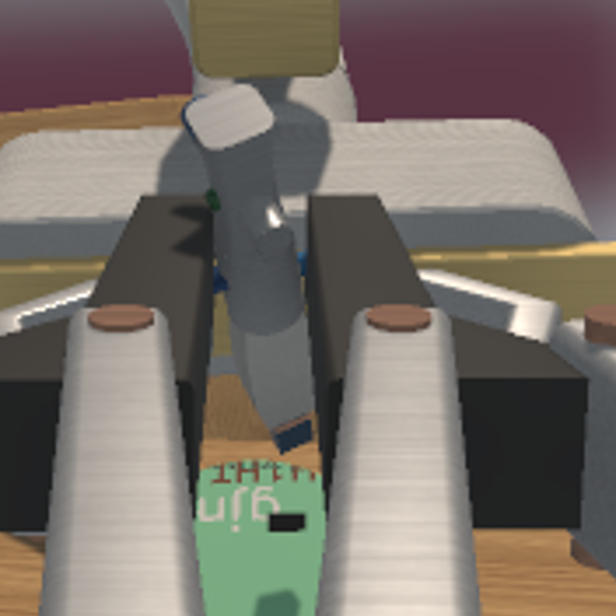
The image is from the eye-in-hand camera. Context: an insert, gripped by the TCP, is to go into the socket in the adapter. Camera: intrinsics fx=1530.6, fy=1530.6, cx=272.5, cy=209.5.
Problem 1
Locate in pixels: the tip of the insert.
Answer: [293, 440]
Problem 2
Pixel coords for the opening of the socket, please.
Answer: [287, 521]
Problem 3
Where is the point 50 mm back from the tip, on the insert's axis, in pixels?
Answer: [231, 125]
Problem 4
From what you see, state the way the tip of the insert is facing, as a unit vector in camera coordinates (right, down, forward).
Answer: [0.12, 0.67, 0.74]
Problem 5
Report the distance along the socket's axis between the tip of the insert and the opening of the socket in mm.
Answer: 10.2 mm
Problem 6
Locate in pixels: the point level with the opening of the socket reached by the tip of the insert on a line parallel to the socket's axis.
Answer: [295, 499]
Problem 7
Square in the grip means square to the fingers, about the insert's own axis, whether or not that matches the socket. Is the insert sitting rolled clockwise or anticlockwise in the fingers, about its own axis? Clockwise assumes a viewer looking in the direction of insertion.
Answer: Anticlockwise
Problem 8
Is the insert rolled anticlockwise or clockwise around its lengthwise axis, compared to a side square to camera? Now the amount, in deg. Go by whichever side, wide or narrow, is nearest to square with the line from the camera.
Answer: Unclear from this view: somewhere between 10° clockwise and 19° anticlockwise. A closer look or another angle would help.
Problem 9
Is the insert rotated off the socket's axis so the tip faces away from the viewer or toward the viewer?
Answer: Away
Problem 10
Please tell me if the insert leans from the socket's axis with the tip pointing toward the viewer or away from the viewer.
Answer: Away
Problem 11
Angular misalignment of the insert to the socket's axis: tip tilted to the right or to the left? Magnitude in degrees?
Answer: Right, 5°
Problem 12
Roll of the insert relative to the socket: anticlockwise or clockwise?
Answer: Anticlockwise
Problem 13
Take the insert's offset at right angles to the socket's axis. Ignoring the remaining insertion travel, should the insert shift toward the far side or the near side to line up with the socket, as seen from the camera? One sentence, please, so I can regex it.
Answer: It should shift toward the near side.
